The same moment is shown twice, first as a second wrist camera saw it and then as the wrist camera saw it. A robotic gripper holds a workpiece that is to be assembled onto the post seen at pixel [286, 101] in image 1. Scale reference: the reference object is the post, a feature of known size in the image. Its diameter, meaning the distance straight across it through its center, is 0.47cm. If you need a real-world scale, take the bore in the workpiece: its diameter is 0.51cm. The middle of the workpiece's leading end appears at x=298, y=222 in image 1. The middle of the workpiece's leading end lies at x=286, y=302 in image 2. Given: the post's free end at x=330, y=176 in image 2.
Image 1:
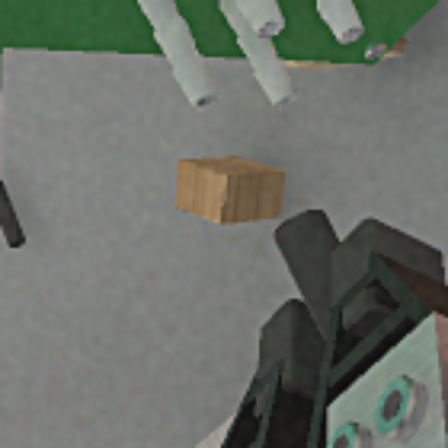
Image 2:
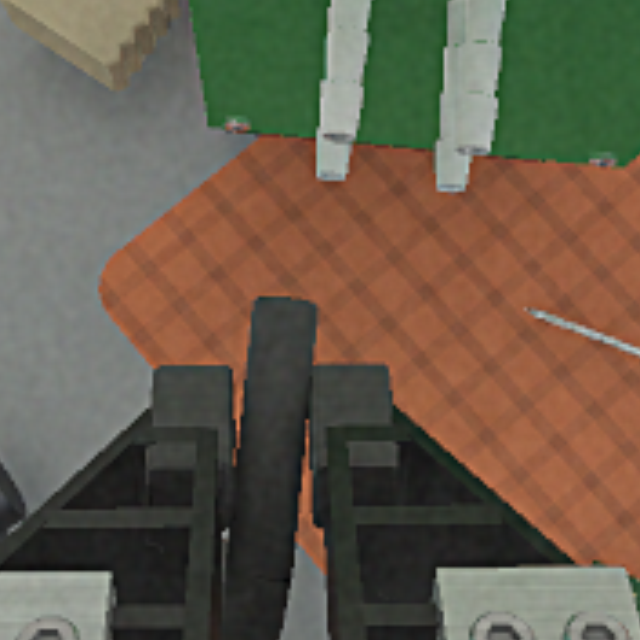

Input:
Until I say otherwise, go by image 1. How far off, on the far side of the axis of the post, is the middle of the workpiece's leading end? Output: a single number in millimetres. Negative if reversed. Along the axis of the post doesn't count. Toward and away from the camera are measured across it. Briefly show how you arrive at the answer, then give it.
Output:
Image 1: leading end at x=298, y=222, post at x=286, y=101
Image 2: leading end at x=286, y=302, post at x=330, y=176
Let g be the gap along the axis, d the offset away from image 1's camera, and s the offset to the right in image 1
s ≈ -6.3 mm
In image 1 it looks 15.3 mm out along the axis: 0.91 g + 0.41 d + 0.01 s = 15.3
In image 2 it looks -3.8 mm across the axis (right is positive): -0.66 d + 0.75 s = -3.8
Solving: g = 17.5 mm, d = -1.4 mm
Answer: -1.4
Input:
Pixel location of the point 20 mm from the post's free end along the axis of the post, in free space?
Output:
x=348, y=220
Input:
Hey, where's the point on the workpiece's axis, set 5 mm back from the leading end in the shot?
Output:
x=313, y=254
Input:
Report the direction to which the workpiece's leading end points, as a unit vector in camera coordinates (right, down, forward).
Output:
[-0.44, -0.86, 0.26]
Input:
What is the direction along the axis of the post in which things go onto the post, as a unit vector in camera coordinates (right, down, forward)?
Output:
[-0.44, -0.86, 0.26]
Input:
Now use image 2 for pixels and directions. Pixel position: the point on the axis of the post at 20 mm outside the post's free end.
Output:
x=315, y=333
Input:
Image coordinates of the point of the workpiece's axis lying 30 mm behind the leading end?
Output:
x=260, y=558
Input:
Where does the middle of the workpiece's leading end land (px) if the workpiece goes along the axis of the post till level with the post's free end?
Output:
x=300, y=160
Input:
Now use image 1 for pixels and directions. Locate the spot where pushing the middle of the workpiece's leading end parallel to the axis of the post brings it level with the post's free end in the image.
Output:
x=245, y=117
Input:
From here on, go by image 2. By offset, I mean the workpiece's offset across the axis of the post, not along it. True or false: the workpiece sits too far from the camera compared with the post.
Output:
False
